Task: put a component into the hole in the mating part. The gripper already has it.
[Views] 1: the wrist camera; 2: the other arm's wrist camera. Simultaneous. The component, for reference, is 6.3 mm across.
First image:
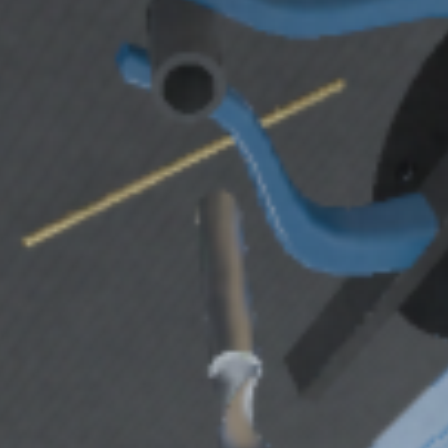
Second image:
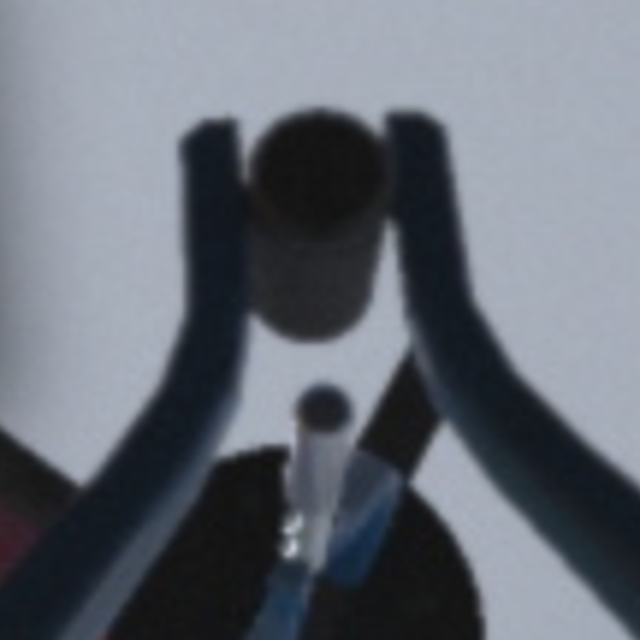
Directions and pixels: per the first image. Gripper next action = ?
Move the component 0.0020 m to the left and 0.0044 m toward the viewer. Then push it straight in.

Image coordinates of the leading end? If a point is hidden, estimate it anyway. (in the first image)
x=217, y=208

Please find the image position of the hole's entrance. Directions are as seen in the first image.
x=188, y=88

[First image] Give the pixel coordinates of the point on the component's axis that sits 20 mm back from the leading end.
x=227, y=295

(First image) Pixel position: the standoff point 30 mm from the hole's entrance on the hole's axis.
x=201, y=200

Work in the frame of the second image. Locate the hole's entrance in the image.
x=309, y=283

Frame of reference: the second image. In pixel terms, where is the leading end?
x=325, y=410

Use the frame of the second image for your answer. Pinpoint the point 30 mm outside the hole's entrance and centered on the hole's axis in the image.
x=298, y=383

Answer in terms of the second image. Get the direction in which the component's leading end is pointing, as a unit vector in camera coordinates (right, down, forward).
[-0.04, -0.39, -0.92]

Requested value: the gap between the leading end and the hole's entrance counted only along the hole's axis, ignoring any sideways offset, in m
0.0258 m

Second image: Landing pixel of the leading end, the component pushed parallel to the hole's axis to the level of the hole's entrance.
x=338, y=328

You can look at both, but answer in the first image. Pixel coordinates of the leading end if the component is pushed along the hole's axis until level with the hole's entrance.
x=205, y=113
